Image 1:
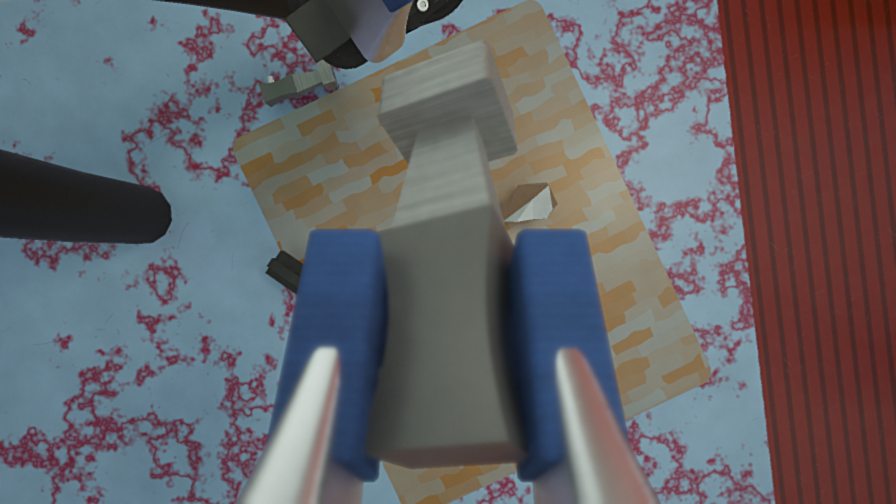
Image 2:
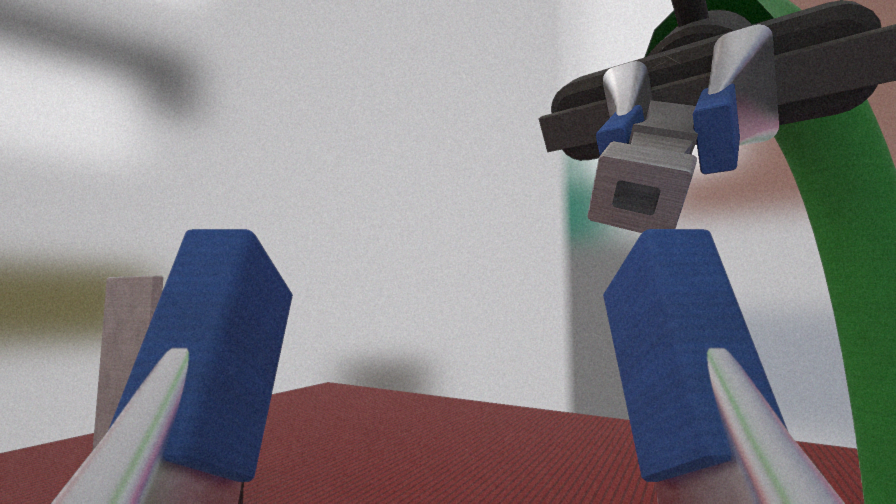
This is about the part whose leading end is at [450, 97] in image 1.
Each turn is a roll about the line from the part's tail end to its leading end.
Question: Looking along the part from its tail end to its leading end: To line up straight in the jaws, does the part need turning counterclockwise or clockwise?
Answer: clockwise
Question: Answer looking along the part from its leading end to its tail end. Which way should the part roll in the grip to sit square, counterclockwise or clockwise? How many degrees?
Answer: 22 degrees counterclockwise
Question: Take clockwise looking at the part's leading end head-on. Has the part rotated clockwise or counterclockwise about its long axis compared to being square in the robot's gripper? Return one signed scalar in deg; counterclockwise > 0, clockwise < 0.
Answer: -22
